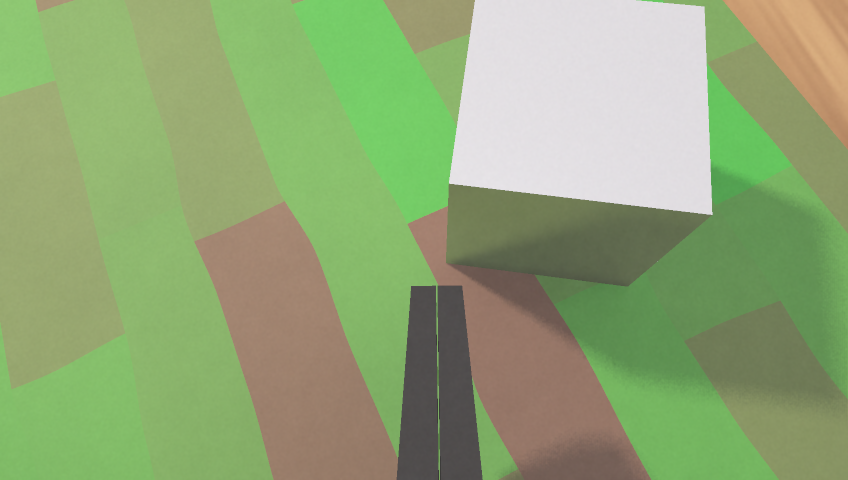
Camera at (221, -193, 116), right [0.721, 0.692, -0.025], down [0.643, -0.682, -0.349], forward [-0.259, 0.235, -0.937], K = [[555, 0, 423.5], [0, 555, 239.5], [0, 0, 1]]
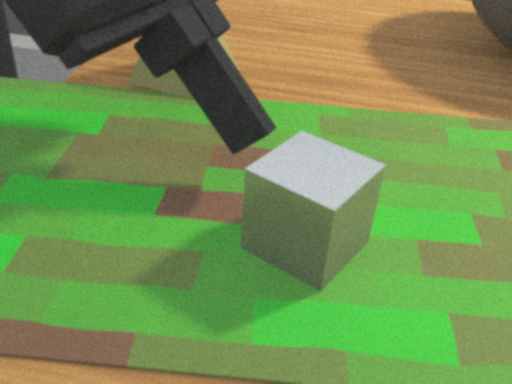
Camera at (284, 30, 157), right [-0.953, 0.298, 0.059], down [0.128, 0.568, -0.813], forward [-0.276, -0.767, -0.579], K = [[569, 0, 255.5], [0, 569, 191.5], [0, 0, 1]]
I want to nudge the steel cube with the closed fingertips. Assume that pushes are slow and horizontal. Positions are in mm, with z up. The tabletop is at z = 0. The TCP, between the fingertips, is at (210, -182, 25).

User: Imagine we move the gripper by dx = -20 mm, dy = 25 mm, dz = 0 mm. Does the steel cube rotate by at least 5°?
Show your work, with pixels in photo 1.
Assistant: The push goes from (437, 349) to (453, 174).
In photo 1, it goes mostly up.
The center of mass is at (559, 150). Projected to the push's height, it's at (565, 135).
The push's line passes left of the center of mass.
Pushing up, left of the center of mass, turns it clockwise.
Answer: Yes.

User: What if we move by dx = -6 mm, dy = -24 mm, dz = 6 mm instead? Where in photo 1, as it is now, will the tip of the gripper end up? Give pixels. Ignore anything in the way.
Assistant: (292, 435)
